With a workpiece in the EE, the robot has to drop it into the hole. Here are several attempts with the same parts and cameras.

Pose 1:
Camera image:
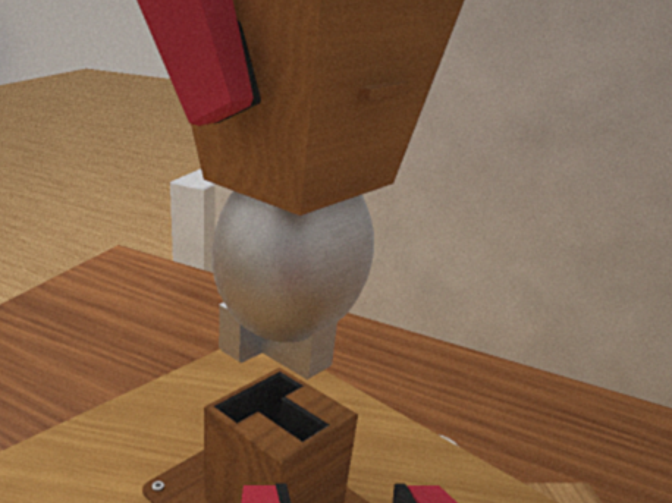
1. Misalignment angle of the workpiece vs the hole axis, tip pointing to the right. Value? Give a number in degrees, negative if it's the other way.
0
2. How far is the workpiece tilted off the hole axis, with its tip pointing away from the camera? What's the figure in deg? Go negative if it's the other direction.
0
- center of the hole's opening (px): (280, 409)
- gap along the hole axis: 21.1 mm

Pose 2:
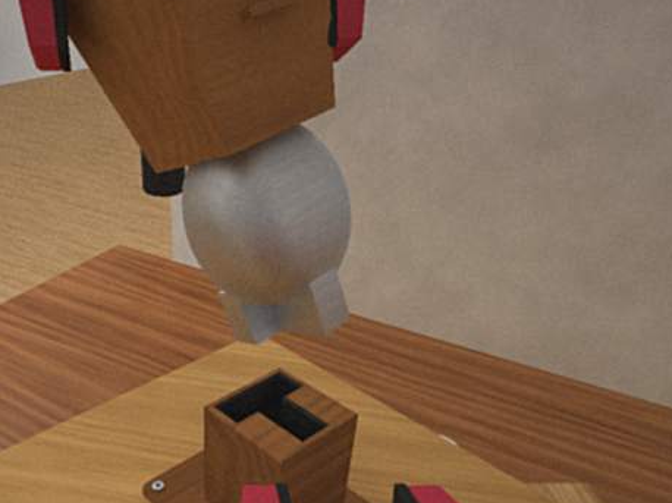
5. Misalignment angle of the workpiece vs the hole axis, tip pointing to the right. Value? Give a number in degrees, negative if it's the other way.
+21
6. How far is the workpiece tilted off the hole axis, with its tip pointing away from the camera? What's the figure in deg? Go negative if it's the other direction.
-7
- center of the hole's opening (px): (280, 409)
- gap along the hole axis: 33.8 mm

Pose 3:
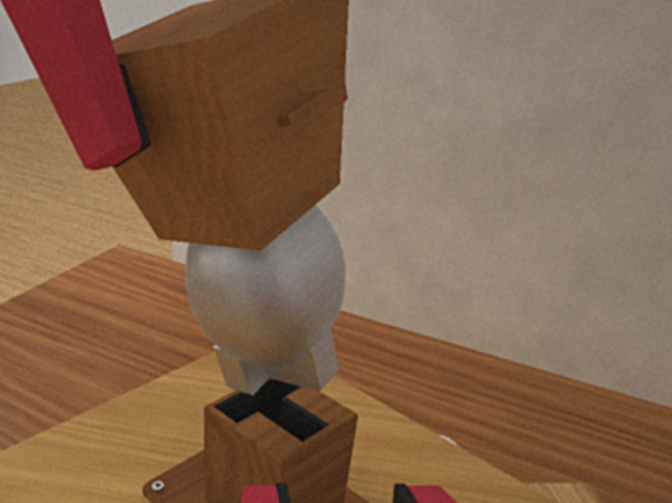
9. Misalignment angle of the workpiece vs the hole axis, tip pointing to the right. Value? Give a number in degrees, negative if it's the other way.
+16
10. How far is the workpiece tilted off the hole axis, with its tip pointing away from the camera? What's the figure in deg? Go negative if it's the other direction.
+4
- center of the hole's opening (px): (280, 409)
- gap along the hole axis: 16.4 mm

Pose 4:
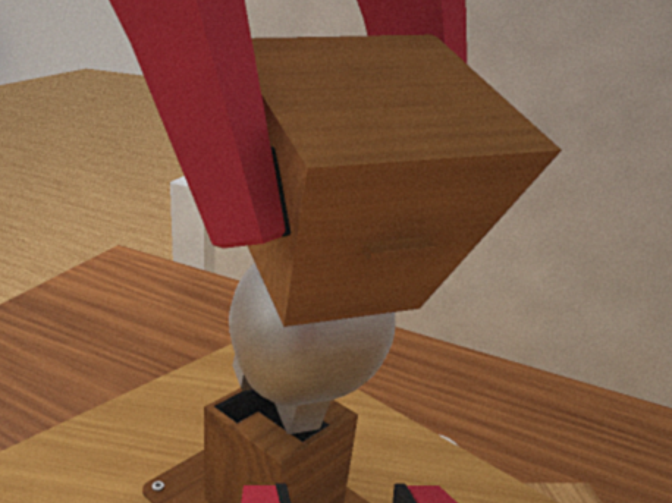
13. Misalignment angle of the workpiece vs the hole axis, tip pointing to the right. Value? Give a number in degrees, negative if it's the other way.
-8
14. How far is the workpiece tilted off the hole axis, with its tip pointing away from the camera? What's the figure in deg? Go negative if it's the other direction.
+15
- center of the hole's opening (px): (280, 409)
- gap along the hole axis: 6.7 mm

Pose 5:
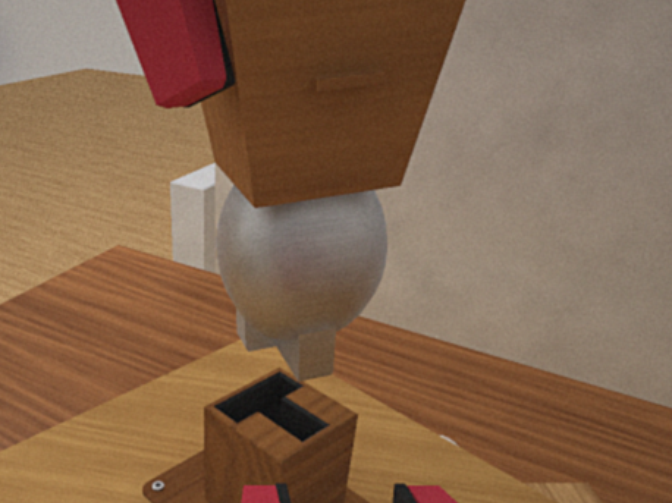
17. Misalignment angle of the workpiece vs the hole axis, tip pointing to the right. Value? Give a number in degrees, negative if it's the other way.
+3
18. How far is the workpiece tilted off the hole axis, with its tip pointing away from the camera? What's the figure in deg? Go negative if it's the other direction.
+2
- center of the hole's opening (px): (280, 409)
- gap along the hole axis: 25.3 mm

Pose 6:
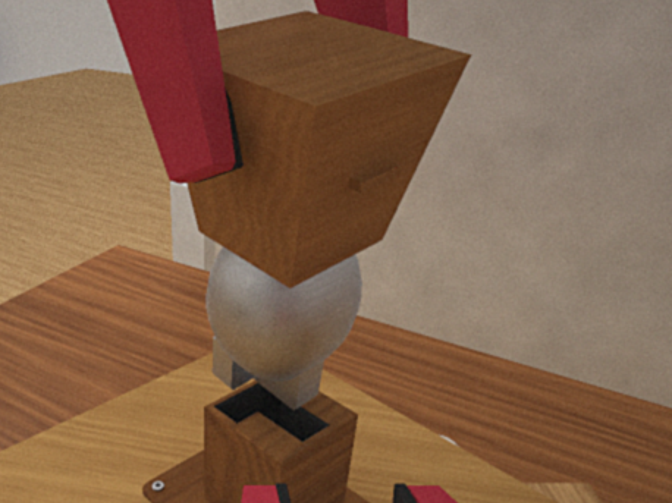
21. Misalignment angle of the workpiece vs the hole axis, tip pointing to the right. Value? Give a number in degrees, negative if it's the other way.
-2
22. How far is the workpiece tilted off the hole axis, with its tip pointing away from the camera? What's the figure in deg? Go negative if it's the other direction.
+8
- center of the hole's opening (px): (280, 409)
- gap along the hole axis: 8.1 mm

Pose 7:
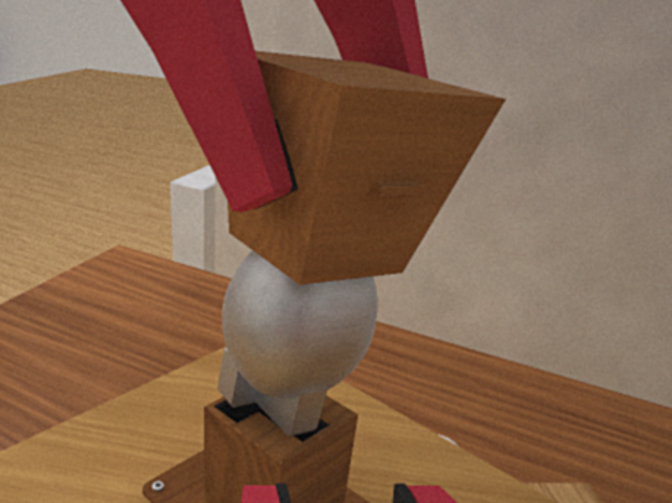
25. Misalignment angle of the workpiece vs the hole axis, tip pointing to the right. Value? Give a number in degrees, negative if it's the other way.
-8
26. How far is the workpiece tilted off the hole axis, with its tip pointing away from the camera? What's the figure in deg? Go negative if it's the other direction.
-3
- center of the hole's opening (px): (280, 409)
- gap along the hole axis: 1.9 mm

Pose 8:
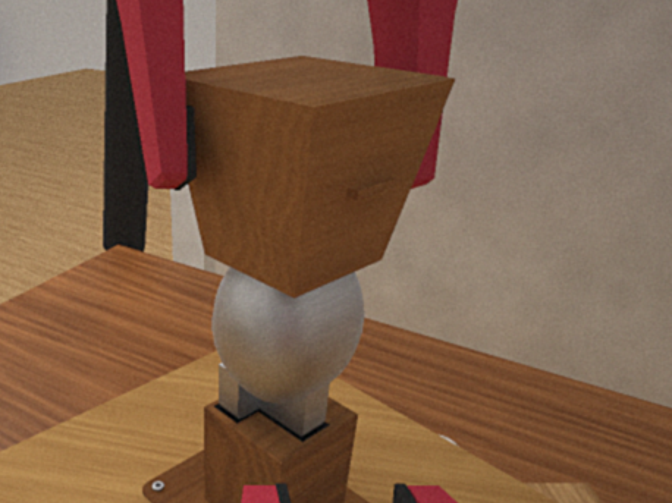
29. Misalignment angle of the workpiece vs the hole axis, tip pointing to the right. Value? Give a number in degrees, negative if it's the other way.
0
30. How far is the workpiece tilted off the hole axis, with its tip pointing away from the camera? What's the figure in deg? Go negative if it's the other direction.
0
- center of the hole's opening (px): (280, 409)
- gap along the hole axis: 0.2 mm
